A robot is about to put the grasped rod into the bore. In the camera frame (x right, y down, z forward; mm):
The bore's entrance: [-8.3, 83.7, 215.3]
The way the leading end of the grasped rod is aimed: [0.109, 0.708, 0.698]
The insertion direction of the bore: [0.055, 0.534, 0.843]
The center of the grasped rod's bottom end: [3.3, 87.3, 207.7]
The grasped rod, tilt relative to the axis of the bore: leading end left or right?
right
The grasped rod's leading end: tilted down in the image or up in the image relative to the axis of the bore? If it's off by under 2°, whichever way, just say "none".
down
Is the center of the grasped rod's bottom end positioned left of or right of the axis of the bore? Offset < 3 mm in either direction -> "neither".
right
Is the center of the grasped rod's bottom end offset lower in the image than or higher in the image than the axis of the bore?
lower
